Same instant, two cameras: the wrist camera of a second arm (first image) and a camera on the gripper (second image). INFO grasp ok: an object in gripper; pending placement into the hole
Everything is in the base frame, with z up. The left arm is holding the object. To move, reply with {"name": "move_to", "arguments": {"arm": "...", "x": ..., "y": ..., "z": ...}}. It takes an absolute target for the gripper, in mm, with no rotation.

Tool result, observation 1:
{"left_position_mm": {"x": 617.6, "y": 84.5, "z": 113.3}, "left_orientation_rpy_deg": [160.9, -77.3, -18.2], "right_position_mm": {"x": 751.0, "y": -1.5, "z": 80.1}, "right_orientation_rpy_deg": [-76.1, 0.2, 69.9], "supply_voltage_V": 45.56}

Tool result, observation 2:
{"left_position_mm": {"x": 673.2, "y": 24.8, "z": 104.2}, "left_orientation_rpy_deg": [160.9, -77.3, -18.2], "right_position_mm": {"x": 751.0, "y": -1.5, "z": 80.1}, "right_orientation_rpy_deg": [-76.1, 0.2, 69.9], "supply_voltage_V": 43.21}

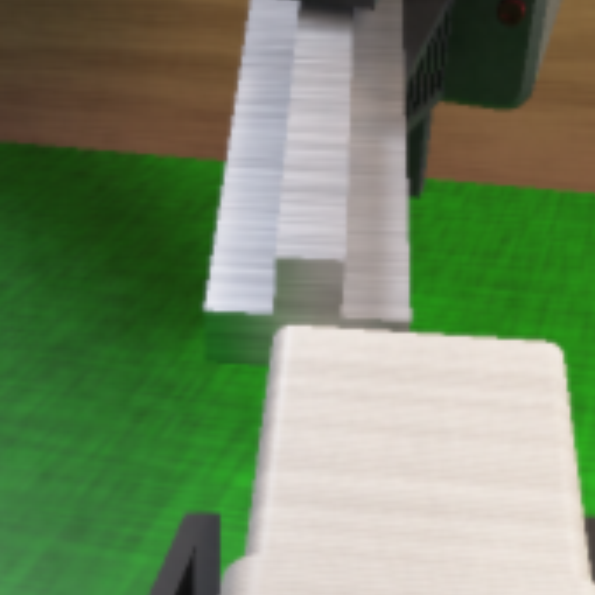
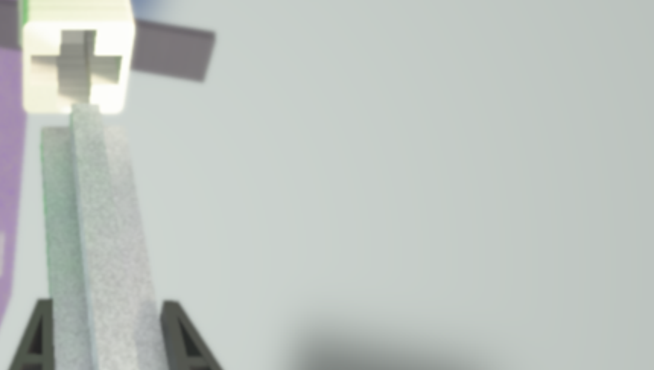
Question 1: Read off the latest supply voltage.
43.21 V
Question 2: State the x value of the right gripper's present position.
751.0 mm
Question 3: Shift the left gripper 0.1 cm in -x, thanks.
{"name": "move_to", "arguments": {"arm": "left", "x": 672.2, "y": 24.8, "z": 104.2}}
